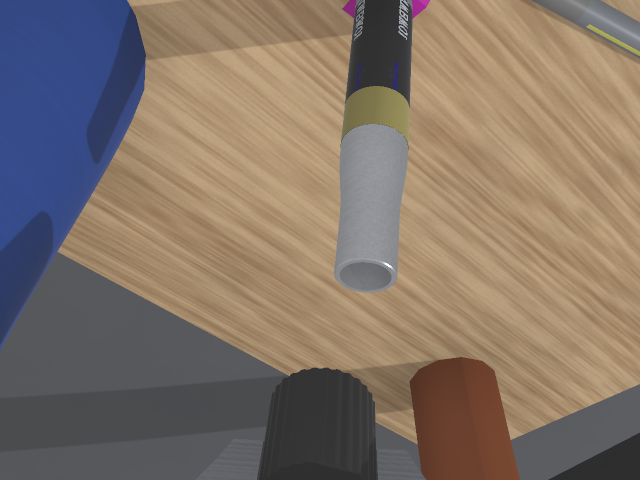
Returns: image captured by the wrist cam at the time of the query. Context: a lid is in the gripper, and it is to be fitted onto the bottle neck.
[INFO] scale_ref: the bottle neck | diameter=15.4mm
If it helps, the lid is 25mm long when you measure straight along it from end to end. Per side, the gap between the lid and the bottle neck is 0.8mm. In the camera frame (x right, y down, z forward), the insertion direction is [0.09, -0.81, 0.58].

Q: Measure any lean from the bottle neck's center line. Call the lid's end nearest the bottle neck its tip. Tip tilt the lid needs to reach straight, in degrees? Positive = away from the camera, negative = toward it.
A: -23°
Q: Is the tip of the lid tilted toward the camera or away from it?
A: away
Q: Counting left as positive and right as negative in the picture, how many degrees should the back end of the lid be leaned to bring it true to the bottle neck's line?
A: 2°
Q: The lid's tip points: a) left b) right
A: a
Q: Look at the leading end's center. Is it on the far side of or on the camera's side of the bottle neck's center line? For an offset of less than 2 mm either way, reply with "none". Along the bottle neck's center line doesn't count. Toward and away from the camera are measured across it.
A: none
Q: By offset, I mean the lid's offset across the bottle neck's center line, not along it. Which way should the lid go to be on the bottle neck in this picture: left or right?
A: right
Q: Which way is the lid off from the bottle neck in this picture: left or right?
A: left
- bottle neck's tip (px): [365, 276]
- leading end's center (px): [322, 407]
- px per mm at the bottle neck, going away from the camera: 2.2
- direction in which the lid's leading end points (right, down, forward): [0.05, -0.53, 0.85]
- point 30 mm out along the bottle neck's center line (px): [357, 391]
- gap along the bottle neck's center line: 34.5 mm
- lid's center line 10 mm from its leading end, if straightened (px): [318, 452]
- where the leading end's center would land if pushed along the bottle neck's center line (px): [335, 272]
